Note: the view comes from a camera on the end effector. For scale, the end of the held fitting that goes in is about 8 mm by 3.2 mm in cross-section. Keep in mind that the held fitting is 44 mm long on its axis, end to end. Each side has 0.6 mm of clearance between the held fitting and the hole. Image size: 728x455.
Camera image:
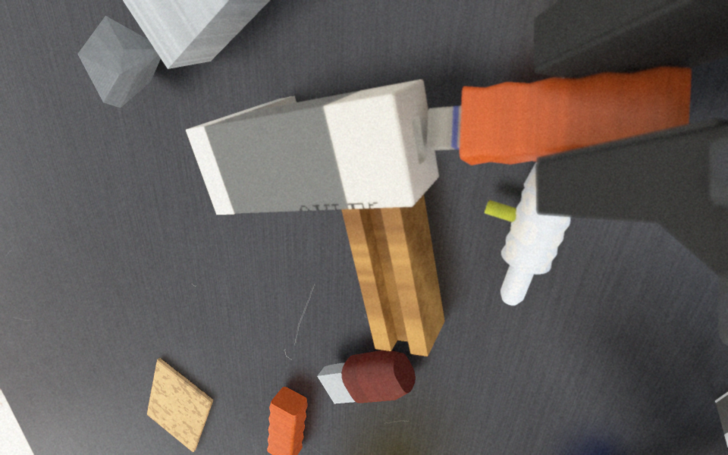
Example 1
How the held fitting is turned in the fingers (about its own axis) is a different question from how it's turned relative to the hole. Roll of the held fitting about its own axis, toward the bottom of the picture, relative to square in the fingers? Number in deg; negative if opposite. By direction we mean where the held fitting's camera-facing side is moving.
0
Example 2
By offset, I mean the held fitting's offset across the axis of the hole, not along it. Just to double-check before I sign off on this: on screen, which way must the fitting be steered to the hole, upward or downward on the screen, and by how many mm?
Downward, 1.9 mm
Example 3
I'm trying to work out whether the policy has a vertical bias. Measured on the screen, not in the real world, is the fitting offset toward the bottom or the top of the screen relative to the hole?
Top
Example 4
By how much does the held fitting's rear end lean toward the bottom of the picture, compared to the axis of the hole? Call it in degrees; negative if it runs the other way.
4
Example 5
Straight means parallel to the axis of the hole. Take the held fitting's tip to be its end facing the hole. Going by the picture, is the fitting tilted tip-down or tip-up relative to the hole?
tip-up
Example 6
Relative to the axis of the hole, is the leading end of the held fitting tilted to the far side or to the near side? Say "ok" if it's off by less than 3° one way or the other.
ok
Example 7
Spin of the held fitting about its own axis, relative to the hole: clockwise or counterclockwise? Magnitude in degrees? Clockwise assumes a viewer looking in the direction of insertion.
26° clockwise
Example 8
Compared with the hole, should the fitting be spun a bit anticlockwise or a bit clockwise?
anticlockwise
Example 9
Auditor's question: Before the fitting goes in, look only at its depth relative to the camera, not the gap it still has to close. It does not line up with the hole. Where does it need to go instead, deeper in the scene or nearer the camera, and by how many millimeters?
Nearer the camera, 3.7 mm
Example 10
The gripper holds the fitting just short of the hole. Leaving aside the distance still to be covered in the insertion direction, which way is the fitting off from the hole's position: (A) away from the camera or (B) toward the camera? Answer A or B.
A
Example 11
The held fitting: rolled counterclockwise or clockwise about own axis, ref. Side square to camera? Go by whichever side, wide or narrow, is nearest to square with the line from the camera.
clockwise
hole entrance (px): [419, 140]
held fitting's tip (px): [429, 129]
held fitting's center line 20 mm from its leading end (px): [531, 123]
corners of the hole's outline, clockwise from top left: [411, 120], [418, 115], [426, 159], [419, 165]
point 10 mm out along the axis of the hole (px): [467, 135]
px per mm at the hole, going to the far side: 1.8
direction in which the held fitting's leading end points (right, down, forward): [-0.89, -0.04, 0.45]
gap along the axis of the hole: 1.2 mm
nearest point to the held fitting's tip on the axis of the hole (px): [424, 140]
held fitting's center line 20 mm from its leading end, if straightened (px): [530, 116]
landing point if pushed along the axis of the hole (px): [424, 130]
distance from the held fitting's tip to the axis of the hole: 4.1 mm
